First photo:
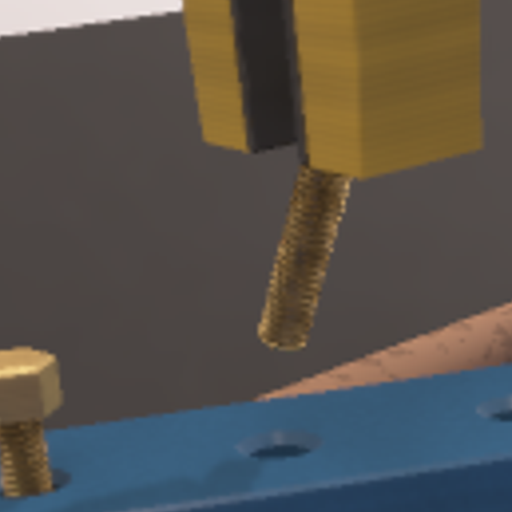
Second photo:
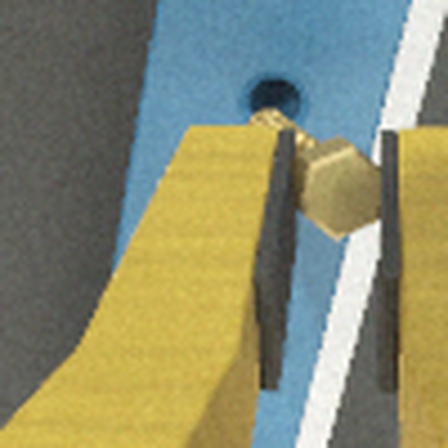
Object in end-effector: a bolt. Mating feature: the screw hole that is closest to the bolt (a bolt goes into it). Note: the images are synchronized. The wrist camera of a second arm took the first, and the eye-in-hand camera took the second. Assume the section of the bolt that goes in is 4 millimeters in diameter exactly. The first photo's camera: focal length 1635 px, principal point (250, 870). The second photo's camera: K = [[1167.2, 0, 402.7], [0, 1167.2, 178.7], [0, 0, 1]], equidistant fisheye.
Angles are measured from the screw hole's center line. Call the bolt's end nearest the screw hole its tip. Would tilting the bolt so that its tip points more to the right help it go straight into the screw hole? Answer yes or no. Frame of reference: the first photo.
yes
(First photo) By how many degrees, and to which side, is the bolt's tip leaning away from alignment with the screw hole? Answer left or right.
17 degrees, left
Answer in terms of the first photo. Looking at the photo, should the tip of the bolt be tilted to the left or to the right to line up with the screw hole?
To the right.
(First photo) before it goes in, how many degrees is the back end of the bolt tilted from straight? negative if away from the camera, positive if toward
+14°
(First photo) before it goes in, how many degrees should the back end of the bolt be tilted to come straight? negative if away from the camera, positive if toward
-14°
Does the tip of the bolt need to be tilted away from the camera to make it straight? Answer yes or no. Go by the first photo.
no
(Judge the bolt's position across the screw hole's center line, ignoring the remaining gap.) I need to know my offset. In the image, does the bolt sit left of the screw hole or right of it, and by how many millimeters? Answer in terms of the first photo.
Right of it, 0.6 mm
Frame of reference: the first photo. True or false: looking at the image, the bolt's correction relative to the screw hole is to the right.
False
